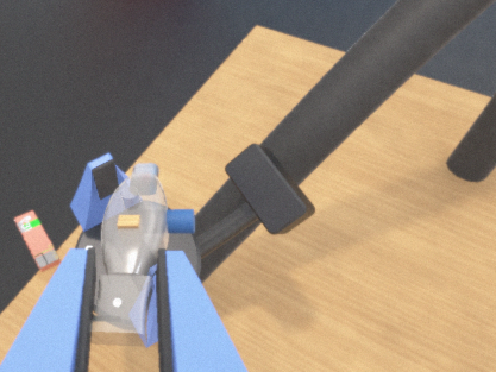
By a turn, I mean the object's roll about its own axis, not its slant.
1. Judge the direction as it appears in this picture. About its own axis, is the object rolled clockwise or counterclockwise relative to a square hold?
counterclockwise
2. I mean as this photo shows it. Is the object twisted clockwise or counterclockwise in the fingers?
counterclockwise
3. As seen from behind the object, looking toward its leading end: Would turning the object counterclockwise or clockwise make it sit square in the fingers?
clockwise
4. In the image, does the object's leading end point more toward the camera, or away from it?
away
